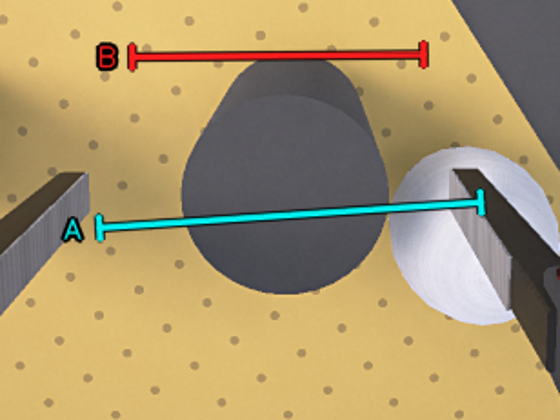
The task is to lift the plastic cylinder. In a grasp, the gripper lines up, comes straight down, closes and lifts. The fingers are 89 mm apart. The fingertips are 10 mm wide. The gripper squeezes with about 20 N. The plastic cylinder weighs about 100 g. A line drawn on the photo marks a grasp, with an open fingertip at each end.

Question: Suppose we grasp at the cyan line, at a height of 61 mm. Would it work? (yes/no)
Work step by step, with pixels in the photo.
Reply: Open fingertips: [99, 227] and [480, 202]
Way in: clear.
Between the pads: nothing. They close 5 mm short of it.
Answer: no
